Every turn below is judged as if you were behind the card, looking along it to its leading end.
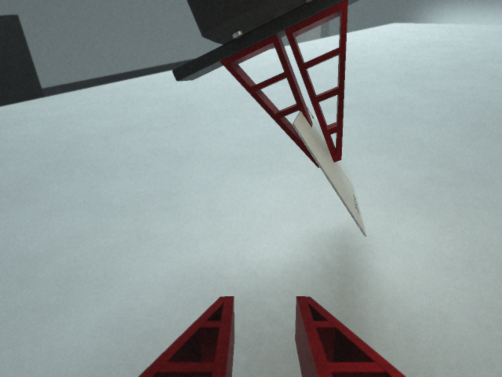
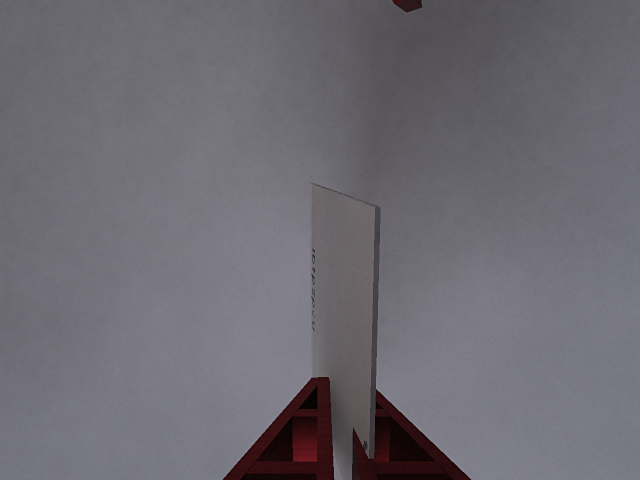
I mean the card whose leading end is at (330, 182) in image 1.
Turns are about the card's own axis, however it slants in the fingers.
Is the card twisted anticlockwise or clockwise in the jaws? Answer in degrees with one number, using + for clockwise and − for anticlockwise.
12

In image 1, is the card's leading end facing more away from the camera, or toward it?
toward
